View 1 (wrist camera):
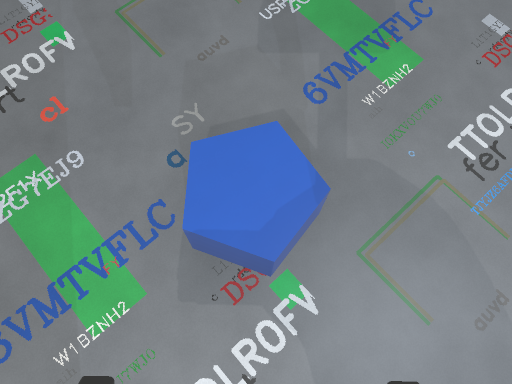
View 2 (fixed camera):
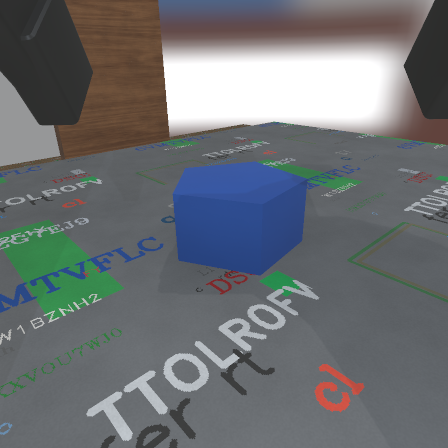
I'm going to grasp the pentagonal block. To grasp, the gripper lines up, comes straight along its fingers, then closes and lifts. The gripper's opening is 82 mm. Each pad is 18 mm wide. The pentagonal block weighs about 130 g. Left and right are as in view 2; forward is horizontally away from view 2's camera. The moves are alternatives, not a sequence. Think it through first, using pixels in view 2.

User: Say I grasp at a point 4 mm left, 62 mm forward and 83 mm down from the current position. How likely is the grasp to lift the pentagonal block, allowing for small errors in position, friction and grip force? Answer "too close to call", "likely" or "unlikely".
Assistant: Open fingertips: [151, 254] and [309, 253]
Their height above the table: 9 mm
Way in: clear.
The fingers overlap it by 22 mm from their tips.
They meet a corner or a slope.
That's too steep for friction to hold.
Answer: unlikely

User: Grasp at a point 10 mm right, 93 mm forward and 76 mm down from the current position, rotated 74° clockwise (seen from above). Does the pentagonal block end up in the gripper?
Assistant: Open fingertips: [233, 194] and [281, 250]
Their height above the table: 16 mm
Way in: clear.
The fingers overlap it by 34 mm from their tips.
Width at the pads: 72 mm
Once gripped, the pads press on it head-on.
Weight: about 130 g
Center of mass: [236, 211]
The pads can hold that.
Answer: Yes
